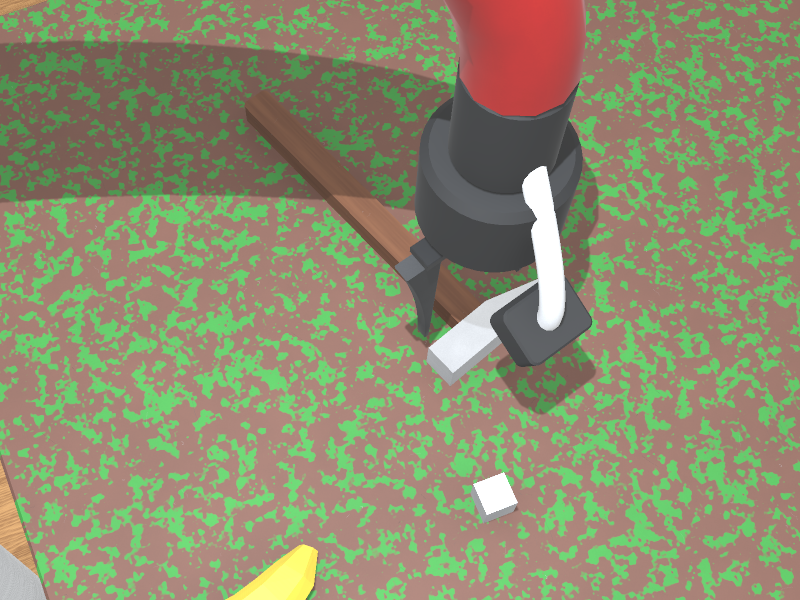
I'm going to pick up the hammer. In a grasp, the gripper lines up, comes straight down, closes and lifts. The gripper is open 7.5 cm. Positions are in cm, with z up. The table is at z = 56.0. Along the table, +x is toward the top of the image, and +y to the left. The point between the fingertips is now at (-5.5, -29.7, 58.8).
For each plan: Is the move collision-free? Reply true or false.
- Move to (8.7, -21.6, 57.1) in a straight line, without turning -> false
